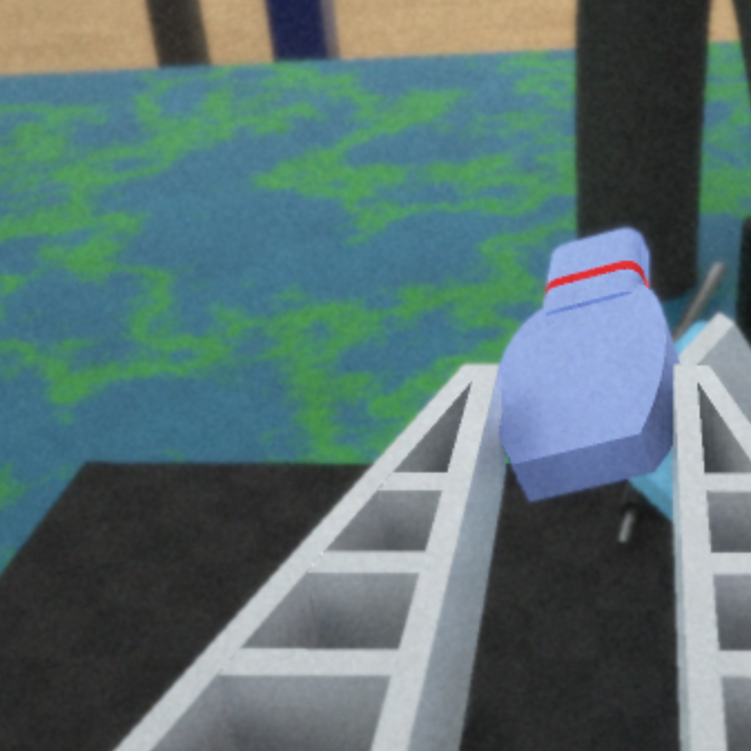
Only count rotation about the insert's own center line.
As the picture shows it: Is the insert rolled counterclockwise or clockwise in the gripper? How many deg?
counterclockwise, 17°

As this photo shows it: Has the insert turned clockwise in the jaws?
no

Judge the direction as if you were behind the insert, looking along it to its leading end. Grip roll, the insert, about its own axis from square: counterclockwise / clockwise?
counterclockwise
